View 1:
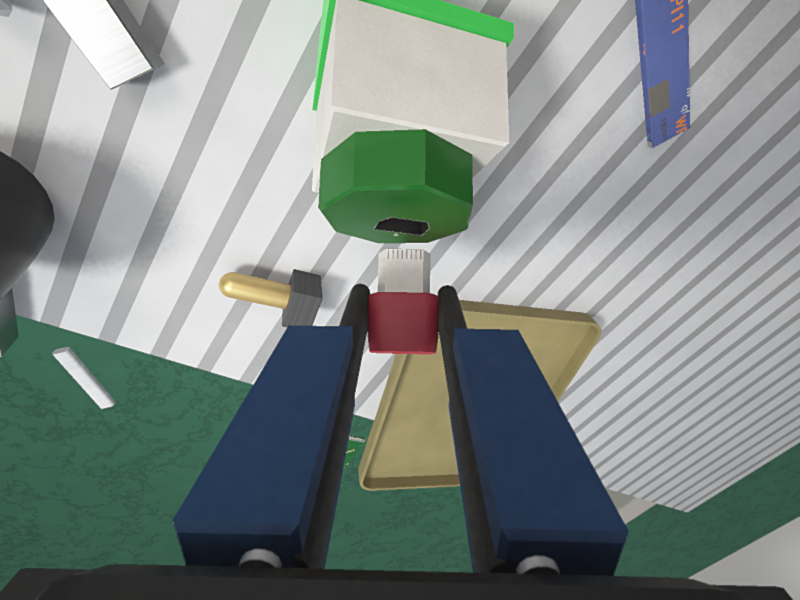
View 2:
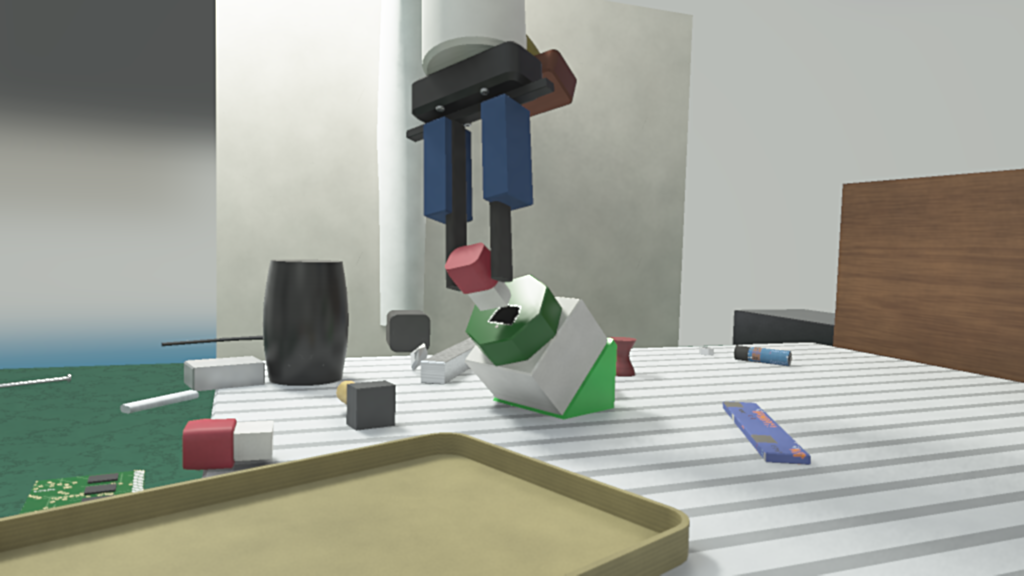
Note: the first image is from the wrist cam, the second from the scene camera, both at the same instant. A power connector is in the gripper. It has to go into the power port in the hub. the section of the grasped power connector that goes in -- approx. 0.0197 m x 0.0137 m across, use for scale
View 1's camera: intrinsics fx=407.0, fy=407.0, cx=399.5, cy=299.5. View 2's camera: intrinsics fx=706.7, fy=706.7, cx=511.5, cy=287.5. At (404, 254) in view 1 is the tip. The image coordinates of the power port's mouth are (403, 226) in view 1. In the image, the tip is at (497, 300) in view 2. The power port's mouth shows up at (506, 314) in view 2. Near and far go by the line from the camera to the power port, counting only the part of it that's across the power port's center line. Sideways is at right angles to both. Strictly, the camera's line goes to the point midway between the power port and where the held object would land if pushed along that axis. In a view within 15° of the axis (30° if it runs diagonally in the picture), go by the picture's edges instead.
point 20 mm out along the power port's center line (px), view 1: (402, 275)
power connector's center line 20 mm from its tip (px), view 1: (403, 305)
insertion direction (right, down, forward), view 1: [0.02, -0.98, 0.18]
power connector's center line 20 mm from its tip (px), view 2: (480, 277)
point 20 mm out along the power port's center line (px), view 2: (489, 291)
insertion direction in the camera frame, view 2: [0.49, 0.68, 0.54]
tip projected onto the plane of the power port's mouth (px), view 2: (507, 313)
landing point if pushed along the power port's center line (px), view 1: (405, 225)

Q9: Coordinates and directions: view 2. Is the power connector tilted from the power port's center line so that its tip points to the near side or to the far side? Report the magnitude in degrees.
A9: 0°

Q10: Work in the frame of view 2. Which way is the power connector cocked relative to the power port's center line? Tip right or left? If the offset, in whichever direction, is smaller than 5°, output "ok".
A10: ok

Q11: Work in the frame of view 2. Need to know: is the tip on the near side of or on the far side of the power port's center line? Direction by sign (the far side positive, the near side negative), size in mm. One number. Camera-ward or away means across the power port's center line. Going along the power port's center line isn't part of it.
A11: 0.3

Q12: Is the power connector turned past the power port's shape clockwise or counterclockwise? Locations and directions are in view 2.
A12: counterclockwise

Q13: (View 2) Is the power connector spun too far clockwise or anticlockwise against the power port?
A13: anticlockwise
